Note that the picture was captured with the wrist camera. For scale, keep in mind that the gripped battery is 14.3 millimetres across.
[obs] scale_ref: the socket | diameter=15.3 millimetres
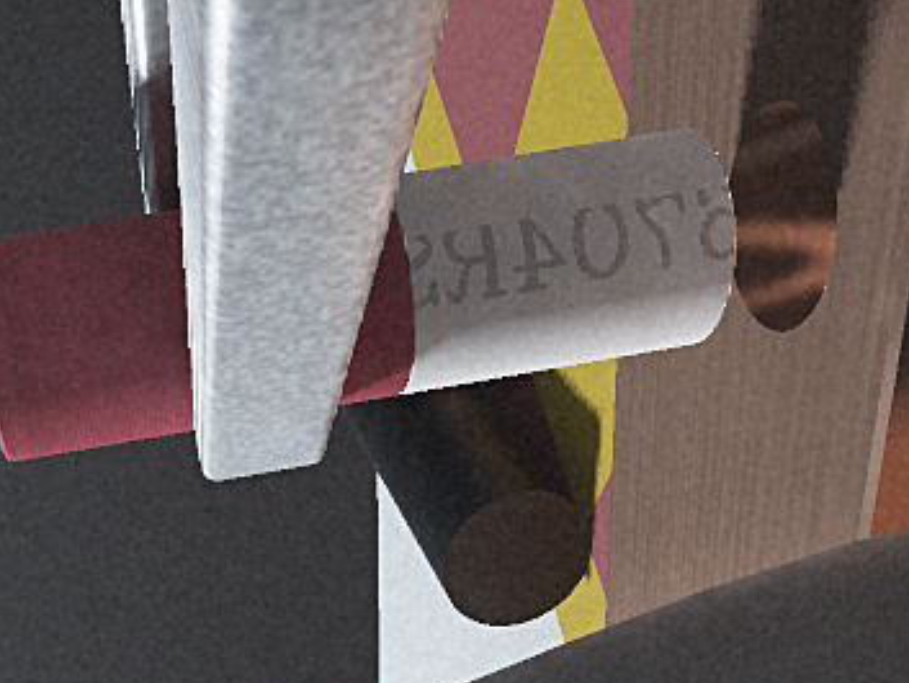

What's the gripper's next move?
It's lined up and straight, so slide it straight in.
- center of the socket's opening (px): (777, 219)
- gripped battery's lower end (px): (691, 238)
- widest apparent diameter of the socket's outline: 231 px
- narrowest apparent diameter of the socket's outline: 110 px
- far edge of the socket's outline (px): (726, 228)
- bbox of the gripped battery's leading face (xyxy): [648, 127, 740, 342]
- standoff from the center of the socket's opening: 6.2 mm
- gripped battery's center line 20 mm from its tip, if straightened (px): (415, 283)
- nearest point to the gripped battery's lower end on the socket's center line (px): (693, 233)
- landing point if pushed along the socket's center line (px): (775, 224)
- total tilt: 0 degrees
